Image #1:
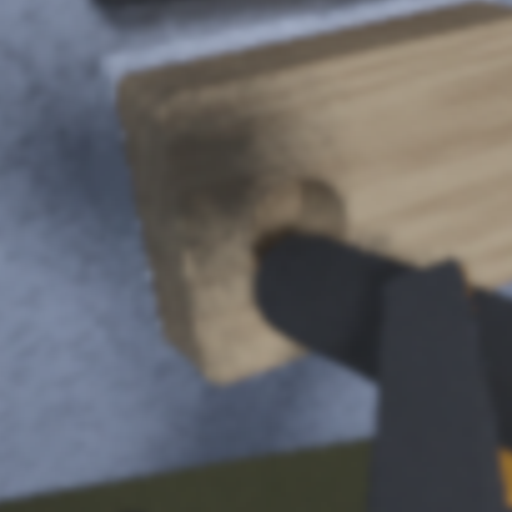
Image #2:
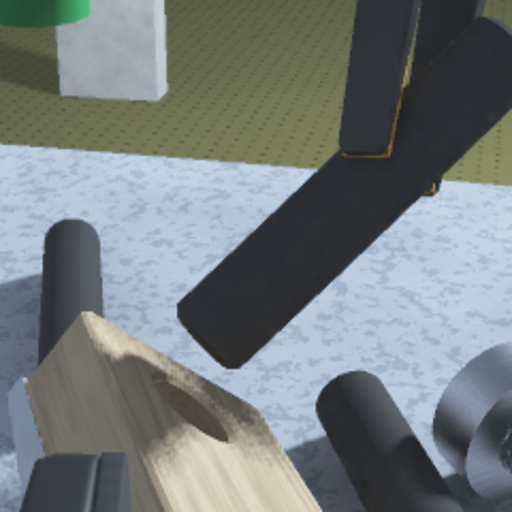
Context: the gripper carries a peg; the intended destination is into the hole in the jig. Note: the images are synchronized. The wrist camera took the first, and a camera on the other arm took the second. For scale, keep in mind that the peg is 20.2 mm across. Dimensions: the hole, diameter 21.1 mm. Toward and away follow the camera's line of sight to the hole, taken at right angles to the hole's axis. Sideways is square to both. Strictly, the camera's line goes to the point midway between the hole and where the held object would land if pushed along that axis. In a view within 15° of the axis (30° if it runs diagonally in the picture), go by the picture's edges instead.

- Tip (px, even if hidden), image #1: (301, 285)
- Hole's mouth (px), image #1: (303, 232)
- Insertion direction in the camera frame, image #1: [-0.58, -0.32, 0.75]
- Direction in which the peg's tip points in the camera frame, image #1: [-0.54, -0.18, 0.82]
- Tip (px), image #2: (202, 341)
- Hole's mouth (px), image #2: (194, 407)
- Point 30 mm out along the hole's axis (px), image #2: (280, 304)
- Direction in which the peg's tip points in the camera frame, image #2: [-0.72, 0.69, 0.01]
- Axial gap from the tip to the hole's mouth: 11.9 mm
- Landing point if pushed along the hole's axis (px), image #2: (169, 381)
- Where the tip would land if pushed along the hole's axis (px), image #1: (272, 265)
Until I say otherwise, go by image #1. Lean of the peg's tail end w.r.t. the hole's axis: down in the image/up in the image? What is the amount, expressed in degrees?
Up, 6°
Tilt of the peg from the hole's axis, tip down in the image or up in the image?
Down
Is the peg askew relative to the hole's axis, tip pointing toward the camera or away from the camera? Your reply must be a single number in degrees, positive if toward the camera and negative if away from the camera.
-8
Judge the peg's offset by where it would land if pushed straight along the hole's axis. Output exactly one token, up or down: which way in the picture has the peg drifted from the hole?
down
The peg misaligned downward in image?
Yes
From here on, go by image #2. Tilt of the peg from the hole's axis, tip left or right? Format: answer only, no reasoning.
Left
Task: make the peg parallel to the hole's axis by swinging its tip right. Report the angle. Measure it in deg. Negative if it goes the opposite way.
+7
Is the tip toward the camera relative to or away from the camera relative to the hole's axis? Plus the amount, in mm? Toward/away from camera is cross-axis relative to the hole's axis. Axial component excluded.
Away, 3.4 mm
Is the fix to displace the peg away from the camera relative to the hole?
No
